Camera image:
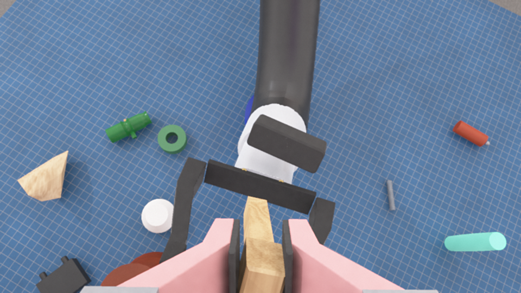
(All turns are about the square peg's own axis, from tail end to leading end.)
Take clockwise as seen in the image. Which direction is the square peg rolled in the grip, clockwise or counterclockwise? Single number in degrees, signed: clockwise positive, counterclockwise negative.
13
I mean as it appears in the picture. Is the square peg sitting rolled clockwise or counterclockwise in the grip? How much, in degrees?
Clockwise, 13°
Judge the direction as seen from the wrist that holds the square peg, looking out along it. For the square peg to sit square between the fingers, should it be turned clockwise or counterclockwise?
Counterclockwise
